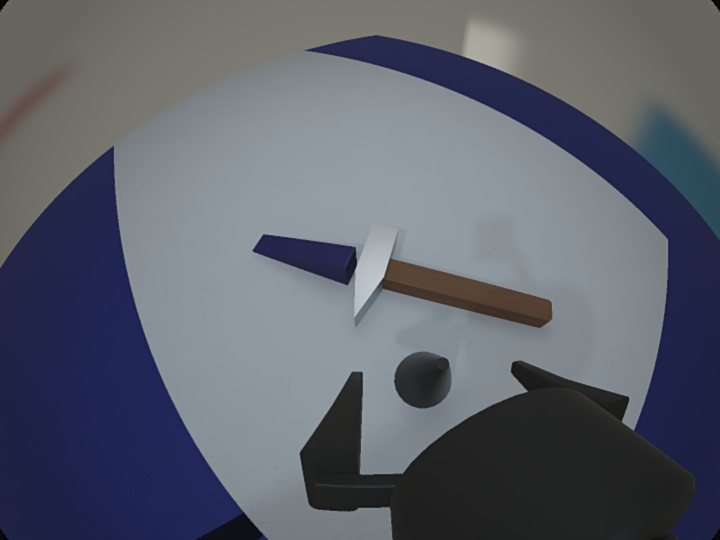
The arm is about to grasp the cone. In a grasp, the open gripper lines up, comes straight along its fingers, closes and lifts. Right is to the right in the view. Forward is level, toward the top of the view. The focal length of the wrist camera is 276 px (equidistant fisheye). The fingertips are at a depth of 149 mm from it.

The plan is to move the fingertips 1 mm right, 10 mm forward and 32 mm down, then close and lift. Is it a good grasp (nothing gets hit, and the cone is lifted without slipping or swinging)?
Yes.
